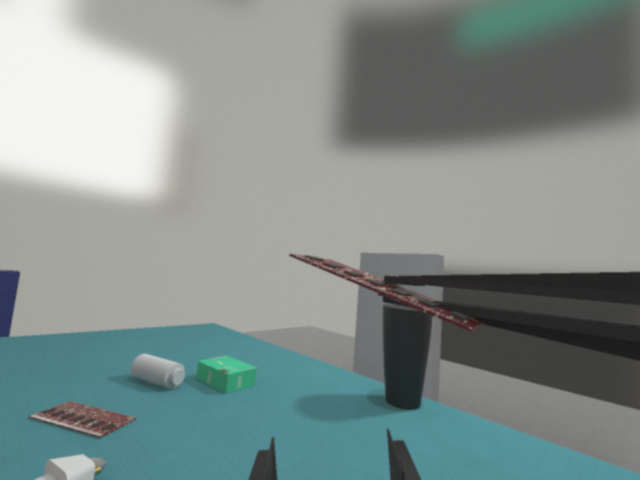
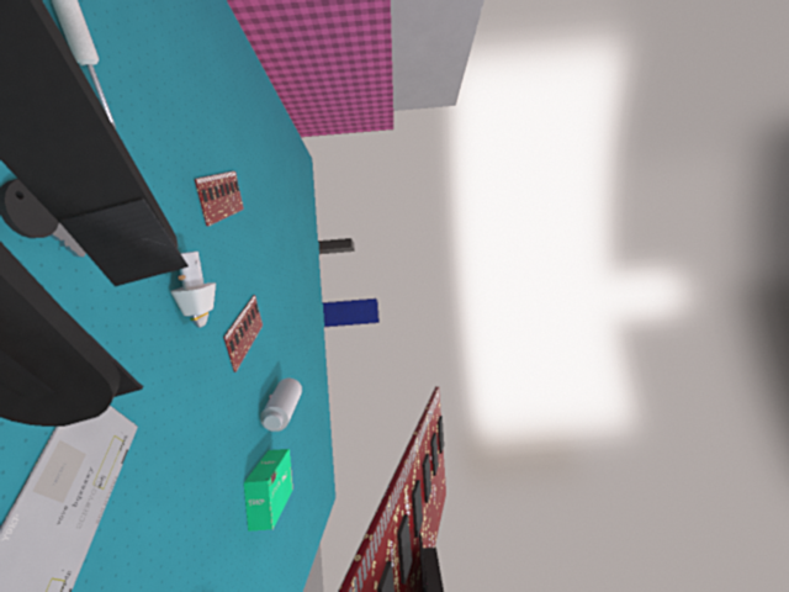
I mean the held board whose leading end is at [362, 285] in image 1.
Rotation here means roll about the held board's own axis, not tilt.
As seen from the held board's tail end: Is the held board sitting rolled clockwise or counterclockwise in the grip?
Counterclockwise
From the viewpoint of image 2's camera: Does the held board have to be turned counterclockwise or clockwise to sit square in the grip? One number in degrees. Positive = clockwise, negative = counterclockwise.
-15
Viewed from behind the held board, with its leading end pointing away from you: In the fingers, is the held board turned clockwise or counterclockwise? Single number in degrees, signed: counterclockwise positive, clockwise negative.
+15
